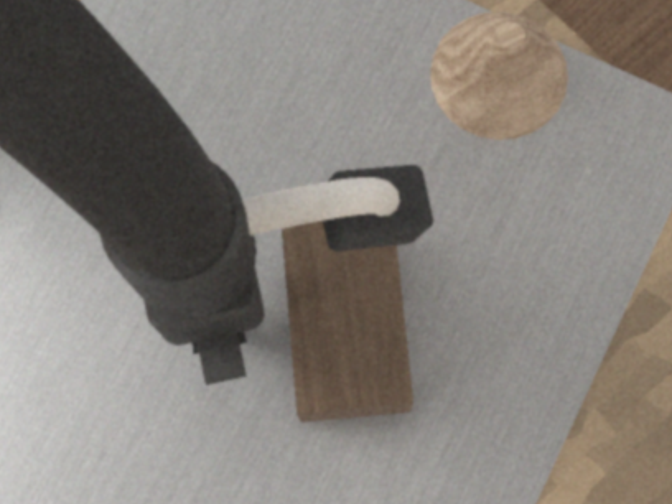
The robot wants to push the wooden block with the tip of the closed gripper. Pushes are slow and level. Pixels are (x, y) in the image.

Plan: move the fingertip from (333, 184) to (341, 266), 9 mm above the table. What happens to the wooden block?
It slides along with almost no turn.
